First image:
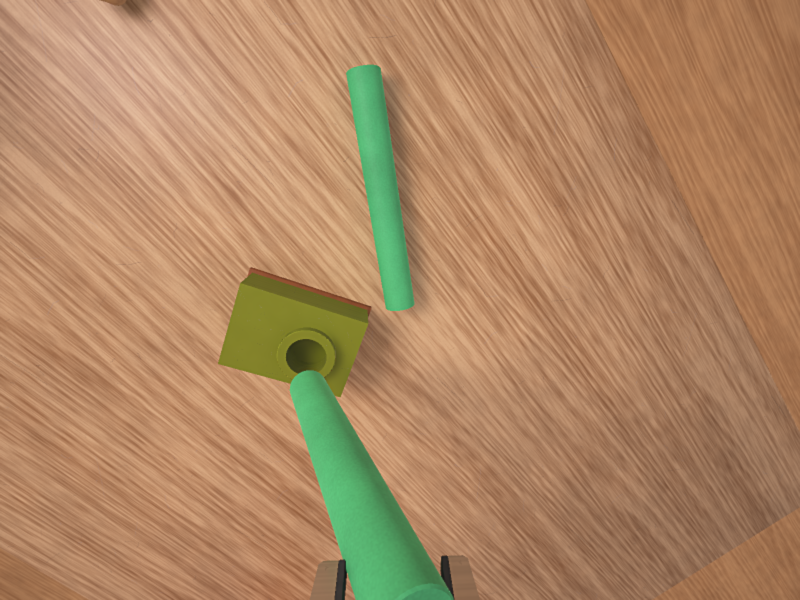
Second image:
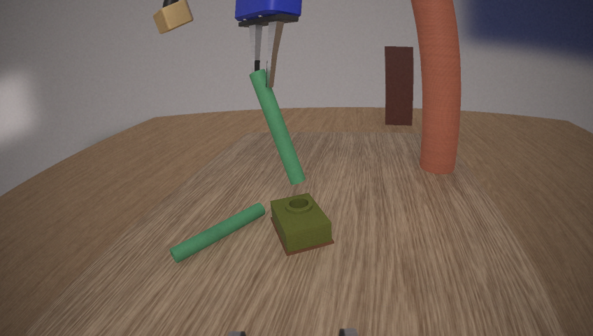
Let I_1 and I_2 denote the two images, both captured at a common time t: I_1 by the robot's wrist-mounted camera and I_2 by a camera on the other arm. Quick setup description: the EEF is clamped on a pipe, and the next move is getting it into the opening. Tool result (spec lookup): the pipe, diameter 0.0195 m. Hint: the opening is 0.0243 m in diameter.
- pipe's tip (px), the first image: (308, 387)
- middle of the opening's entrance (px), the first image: (306, 357)
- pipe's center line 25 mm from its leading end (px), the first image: (316, 406)
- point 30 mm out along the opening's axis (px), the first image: (298, 382)
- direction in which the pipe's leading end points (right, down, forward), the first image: [-0.38, -0.16, 0.91]
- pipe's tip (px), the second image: (298, 181)
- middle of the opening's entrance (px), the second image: (298, 203)
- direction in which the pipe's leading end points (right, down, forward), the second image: [0.34, 0.91, 0.23]
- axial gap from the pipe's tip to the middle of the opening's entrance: 27.5 mm
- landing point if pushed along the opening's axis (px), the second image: (299, 200)
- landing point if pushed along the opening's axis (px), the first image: (313, 364)
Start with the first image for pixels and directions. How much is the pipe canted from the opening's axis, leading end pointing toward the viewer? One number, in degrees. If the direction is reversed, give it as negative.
-12.0
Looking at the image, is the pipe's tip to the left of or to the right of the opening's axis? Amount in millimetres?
5.5 mm right
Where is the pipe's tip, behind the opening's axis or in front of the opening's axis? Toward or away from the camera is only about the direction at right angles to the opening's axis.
behind
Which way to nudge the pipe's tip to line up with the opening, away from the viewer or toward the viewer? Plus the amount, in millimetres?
3.4 mm toward
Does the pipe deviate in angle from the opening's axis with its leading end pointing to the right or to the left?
left
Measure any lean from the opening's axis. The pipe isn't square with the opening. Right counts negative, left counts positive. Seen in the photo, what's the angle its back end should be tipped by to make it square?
13.7°
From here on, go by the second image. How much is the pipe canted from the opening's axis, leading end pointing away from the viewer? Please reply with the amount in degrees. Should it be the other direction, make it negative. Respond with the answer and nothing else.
-9.4
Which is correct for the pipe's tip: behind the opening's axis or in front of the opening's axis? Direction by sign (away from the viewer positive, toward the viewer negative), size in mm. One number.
+6.3
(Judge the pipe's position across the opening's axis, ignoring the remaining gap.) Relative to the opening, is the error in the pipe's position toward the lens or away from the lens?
Away from the lens
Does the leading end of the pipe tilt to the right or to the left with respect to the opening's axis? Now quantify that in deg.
15.6 degrees right
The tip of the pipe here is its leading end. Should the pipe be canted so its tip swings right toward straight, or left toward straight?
Left
